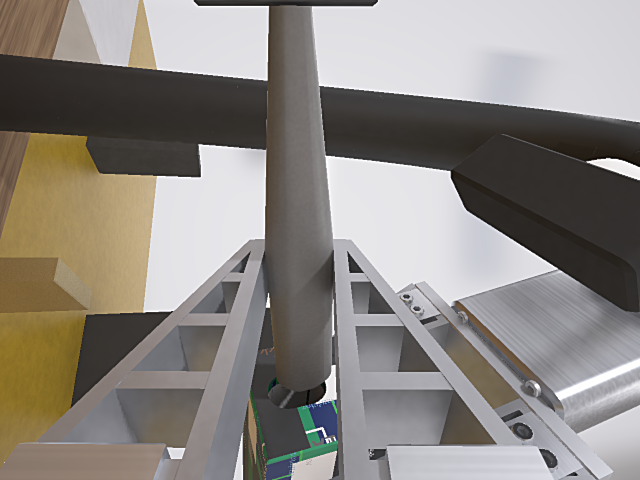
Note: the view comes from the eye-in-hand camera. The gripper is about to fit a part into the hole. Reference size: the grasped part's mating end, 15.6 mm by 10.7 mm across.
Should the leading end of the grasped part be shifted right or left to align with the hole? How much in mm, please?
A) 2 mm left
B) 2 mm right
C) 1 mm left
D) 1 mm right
A

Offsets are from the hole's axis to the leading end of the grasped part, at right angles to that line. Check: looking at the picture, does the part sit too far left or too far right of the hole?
Too far right

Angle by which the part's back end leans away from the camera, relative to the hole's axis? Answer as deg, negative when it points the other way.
-2.3

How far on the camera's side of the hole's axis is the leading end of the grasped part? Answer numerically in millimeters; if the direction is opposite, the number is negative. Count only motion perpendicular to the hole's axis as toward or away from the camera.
-2

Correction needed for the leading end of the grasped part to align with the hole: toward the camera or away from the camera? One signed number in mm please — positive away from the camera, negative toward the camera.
-2

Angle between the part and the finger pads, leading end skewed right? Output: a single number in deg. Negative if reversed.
0.0

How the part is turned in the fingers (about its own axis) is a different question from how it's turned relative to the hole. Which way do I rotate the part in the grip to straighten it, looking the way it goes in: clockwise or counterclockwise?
clockwise

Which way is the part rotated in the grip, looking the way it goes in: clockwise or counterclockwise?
counterclockwise

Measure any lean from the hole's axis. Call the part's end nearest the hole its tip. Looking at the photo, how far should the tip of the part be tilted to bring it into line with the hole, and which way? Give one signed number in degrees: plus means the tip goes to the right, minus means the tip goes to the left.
-5.4°

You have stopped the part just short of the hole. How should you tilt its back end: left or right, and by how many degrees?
Right, 5.4°
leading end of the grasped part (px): [304, 380]
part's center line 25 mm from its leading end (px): [302, 314]
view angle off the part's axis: 38.9°
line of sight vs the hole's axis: 39.9°

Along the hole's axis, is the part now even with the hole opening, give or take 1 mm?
yes
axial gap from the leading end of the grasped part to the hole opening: 1 mm
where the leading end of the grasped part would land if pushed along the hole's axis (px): [304, 382]
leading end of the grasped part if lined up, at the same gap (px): [297, 386]
